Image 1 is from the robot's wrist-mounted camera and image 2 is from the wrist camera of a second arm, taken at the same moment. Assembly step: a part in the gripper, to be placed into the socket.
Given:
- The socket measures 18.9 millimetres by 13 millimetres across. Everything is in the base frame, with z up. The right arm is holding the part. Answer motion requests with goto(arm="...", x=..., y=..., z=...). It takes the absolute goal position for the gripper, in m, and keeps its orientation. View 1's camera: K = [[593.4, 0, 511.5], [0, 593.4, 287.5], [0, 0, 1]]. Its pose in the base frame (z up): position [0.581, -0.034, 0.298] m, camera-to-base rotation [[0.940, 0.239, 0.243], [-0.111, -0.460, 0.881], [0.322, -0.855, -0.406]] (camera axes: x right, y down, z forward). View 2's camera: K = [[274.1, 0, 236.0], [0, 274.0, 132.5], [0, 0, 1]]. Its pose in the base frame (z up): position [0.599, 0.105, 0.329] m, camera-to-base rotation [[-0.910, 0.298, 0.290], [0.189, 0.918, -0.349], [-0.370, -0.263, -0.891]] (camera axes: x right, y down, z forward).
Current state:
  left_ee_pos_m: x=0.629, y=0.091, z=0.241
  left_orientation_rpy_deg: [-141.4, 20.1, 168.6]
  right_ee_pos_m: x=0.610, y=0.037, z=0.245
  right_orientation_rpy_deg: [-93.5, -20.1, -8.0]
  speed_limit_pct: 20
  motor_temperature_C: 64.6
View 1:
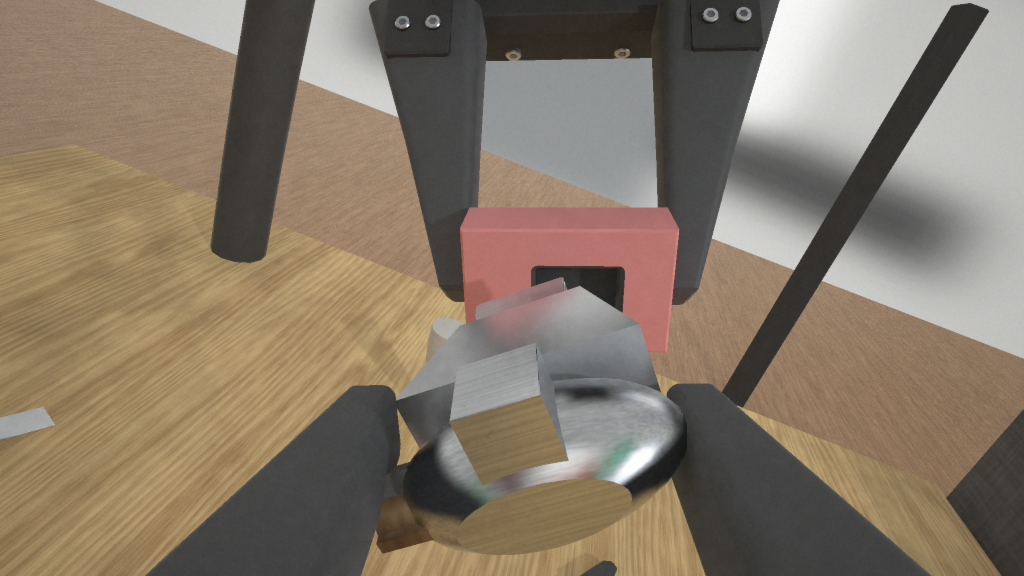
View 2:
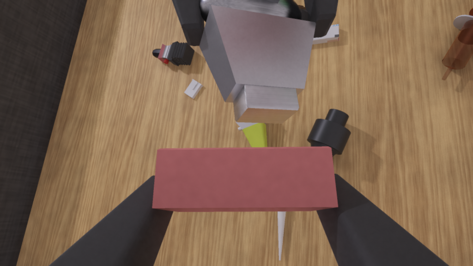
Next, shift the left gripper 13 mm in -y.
goto(arm="left", x=0.629, y=0.078, z=0.241)
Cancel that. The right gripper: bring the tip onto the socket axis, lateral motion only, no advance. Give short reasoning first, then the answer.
Now at x=0.610, y=0.037, z=0.245
Move by x=0.010, y=-0.002, z=0.001
x: 0.610 + 0.010 = 0.620
y: 0.037 - 0.002 = 0.035
z: 0.245 + 0.001 = 0.246
Answer: goto(arm="right", x=0.620, y=0.035, z=0.246)
